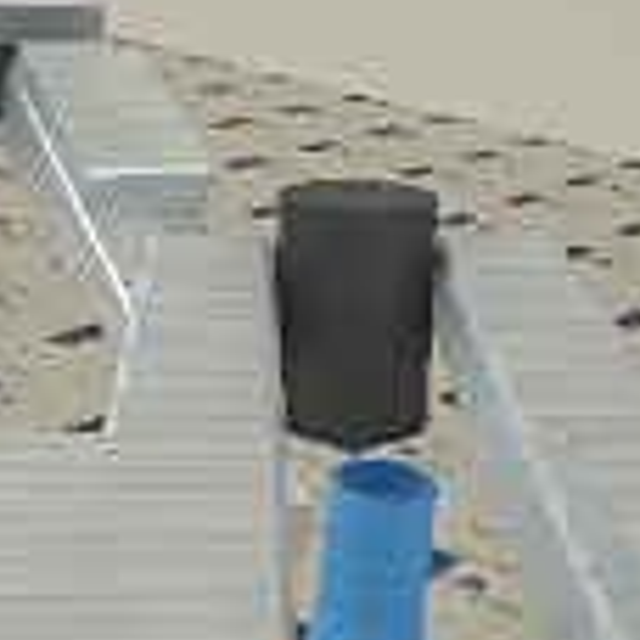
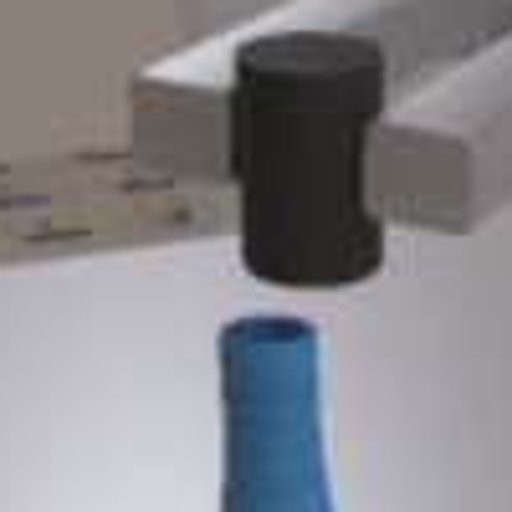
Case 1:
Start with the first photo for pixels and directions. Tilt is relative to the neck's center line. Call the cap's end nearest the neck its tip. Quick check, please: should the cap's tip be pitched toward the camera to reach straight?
No

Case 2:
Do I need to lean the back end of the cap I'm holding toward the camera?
Yes.

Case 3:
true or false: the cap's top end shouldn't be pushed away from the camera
true

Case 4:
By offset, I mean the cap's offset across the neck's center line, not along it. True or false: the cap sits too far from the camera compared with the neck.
False

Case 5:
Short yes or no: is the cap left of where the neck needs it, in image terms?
Yes

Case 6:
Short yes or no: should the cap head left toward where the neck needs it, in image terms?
No

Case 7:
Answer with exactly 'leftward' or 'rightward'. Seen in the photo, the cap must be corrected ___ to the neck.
rightward

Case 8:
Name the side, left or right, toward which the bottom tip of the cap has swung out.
right

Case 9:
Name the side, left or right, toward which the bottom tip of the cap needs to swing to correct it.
left

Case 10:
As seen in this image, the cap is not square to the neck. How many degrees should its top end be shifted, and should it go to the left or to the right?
4 degrees, to the right
